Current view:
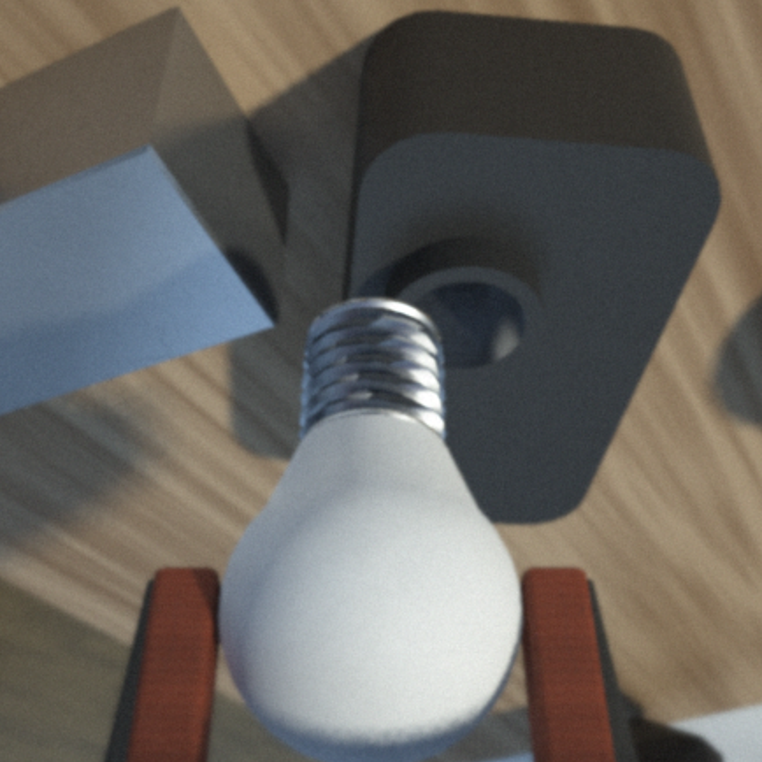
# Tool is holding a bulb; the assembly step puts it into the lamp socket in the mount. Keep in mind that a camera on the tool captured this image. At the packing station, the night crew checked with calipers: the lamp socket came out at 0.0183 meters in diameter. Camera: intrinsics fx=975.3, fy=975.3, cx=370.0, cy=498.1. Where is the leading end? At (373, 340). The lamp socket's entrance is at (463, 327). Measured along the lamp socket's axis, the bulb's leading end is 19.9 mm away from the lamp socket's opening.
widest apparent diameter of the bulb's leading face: 126 px
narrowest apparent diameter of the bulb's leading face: 81 px
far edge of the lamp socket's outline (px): (463, 368)
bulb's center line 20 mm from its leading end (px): (372, 480)
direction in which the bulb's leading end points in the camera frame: [0.01, -0.86, 0.51]
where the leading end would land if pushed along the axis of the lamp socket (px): (374, 232)
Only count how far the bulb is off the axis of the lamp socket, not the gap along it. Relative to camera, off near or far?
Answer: Near
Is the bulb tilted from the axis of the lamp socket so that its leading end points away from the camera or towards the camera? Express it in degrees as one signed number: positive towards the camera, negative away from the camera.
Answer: 4
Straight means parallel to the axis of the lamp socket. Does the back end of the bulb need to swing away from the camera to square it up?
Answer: No
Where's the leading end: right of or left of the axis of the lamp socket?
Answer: left
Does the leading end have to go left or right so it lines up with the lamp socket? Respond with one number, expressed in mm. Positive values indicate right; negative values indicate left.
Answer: 12
